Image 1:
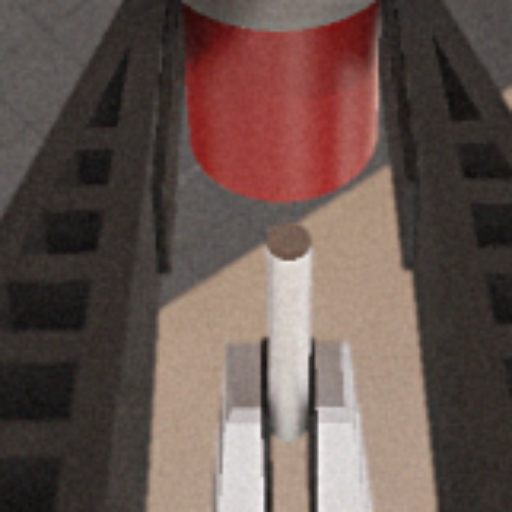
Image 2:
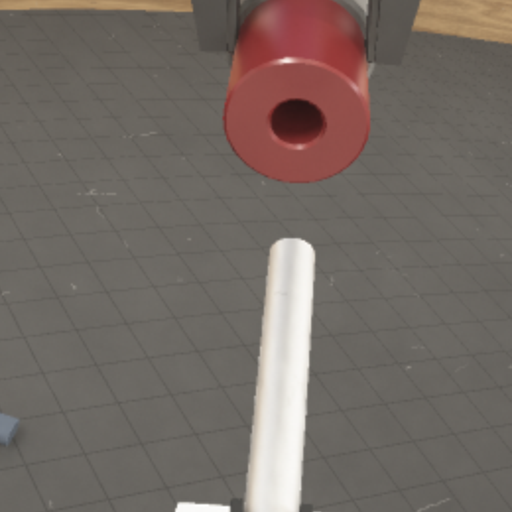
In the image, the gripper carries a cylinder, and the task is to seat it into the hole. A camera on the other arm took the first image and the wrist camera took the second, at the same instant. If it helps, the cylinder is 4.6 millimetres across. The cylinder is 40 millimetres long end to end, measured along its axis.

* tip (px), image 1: (288, 241)
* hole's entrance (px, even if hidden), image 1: (282, 133)
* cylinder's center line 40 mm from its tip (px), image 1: (288, 423)
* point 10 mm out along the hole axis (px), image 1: (283, 207)
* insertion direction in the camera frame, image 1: [-0.03, -0.73, -0.68]
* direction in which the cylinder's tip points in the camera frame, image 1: [-0.03, -0.65, -0.76]
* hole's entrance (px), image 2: (296, 124)
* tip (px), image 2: (292, 254)
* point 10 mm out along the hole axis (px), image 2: (293, 168)
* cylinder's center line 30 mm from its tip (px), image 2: (272, 499)
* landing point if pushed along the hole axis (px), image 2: (298, 155)
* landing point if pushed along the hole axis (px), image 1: (286, 100)

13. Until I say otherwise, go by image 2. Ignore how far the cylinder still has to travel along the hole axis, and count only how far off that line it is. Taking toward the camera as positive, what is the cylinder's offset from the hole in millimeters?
-4 mm

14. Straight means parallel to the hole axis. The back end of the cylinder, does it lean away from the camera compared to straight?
Yes

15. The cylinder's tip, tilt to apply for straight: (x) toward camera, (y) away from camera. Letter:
y

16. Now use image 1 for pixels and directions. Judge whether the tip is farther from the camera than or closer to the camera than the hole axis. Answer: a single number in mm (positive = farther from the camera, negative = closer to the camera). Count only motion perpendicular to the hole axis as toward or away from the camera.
4

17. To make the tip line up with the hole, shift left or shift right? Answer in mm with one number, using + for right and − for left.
0
